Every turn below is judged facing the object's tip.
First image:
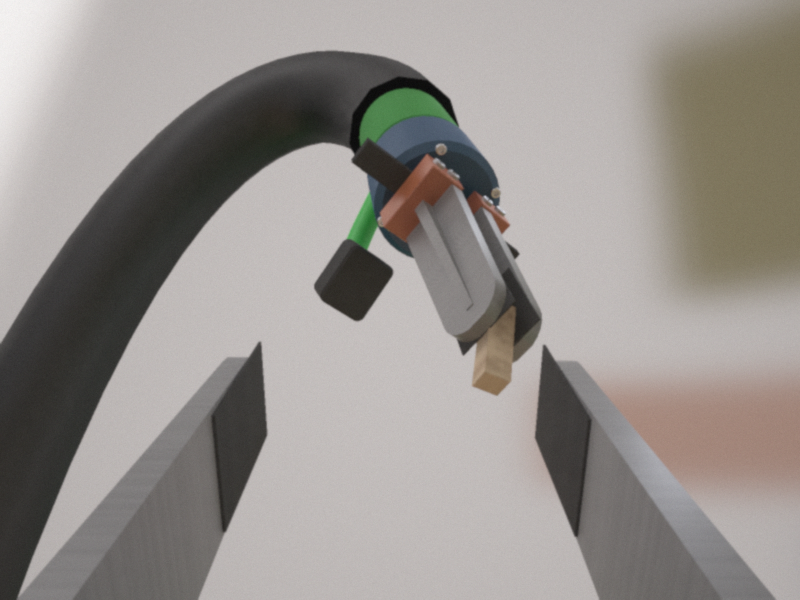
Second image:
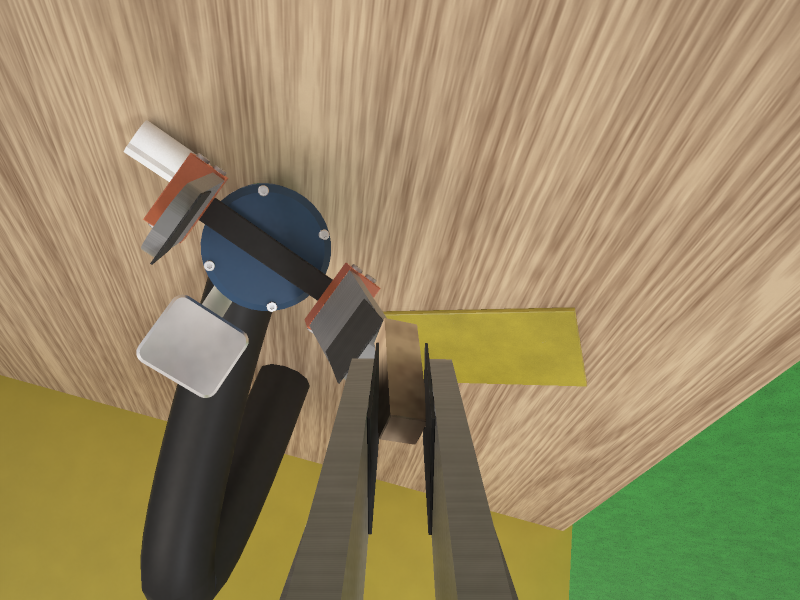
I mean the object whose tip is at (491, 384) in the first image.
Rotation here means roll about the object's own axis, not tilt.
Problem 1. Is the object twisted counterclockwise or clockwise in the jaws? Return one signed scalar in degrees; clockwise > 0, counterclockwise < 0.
-18

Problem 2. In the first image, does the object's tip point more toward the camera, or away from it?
toward
